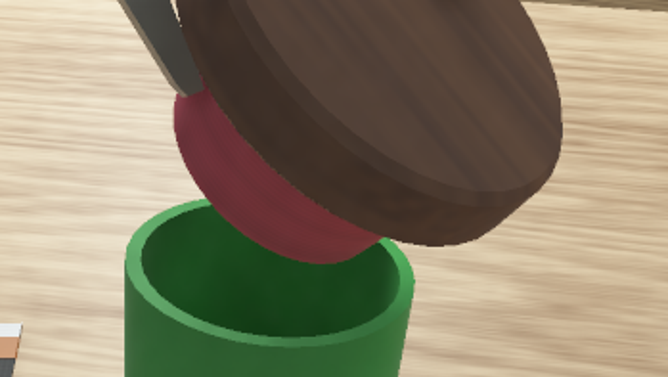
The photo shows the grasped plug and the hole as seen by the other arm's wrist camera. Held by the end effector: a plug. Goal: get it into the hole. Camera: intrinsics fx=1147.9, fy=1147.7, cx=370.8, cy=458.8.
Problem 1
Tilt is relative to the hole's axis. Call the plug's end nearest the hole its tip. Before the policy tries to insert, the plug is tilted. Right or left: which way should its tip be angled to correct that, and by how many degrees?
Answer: Right, 27 degrees
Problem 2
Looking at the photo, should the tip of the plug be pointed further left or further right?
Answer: It should be pointed further right.
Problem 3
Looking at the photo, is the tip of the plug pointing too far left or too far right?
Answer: It's pointing too far left.
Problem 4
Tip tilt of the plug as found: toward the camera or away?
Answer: As found, the tip is tilted 20° away from the camera.
